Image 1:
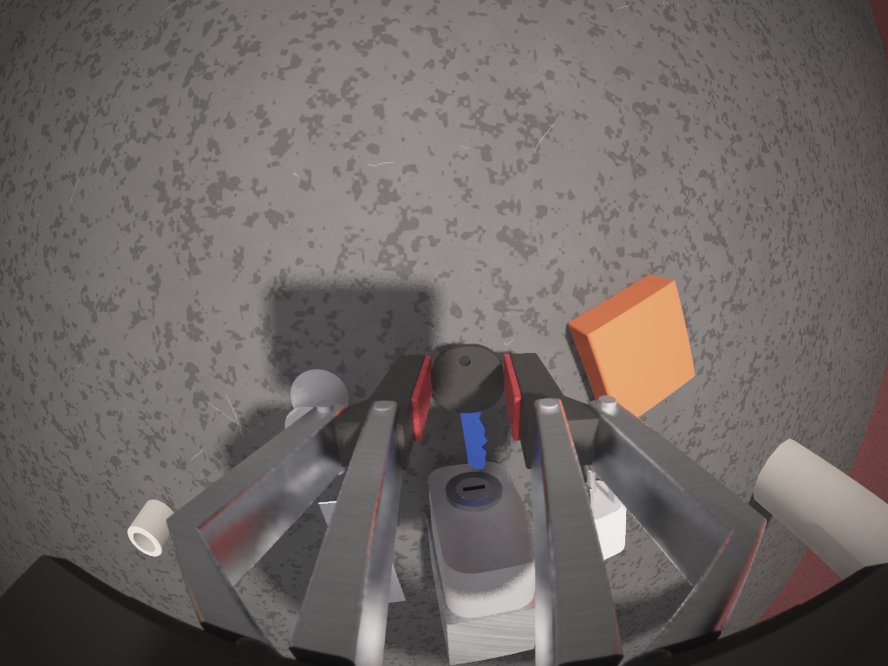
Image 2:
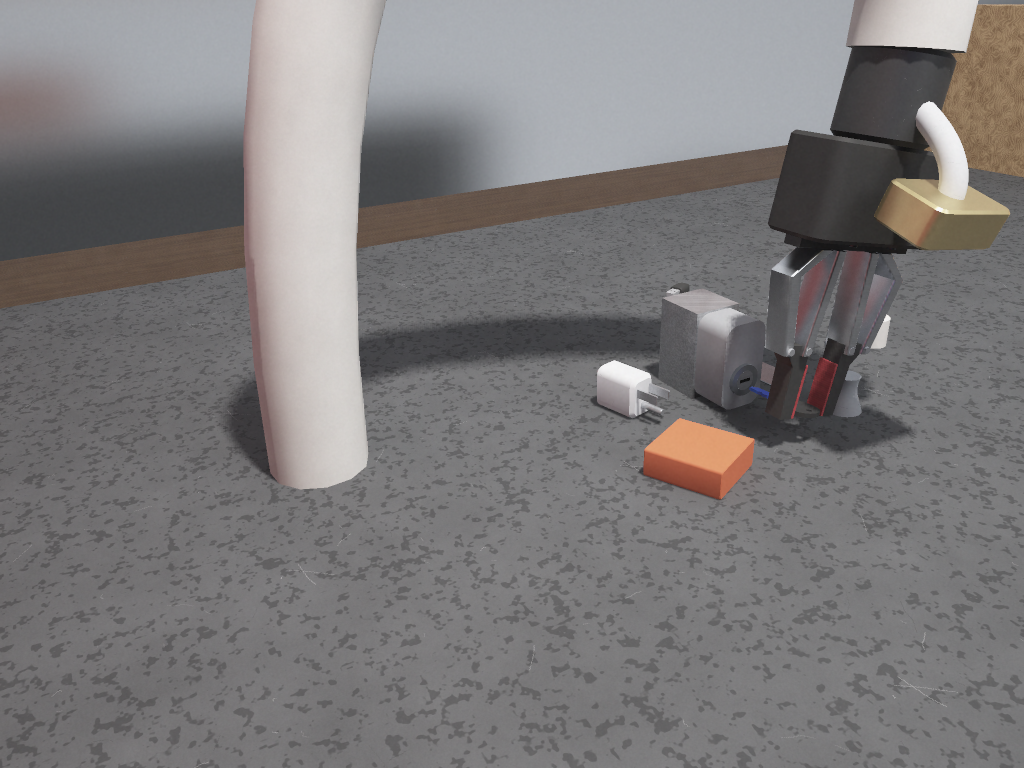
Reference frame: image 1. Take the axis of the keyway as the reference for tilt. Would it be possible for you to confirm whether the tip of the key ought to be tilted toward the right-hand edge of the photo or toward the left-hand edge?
It ought to be tilted toward the left-hand edge.
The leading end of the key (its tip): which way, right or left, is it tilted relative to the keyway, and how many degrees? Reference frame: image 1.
Right, 6°
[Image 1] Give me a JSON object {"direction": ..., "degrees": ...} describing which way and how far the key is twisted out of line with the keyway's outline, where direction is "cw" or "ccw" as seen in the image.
{"direction": "cw", "degrees": 12}
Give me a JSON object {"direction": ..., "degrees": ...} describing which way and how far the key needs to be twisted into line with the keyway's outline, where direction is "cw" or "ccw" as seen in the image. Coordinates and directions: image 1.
{"direction": "ccw", "degrees": 12}
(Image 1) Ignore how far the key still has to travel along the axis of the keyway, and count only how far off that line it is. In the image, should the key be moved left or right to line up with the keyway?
Left
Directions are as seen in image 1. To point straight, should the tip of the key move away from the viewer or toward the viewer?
toward
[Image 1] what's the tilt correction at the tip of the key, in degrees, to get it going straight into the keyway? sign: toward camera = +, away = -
+2°
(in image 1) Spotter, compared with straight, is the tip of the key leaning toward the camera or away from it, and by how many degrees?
Away from the camera, 2°
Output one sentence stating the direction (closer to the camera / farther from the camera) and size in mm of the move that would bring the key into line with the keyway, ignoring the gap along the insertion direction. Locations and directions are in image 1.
Move it 2 mm closer to the camera.
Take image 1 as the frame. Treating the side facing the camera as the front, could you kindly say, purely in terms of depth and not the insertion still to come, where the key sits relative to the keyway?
Behind it
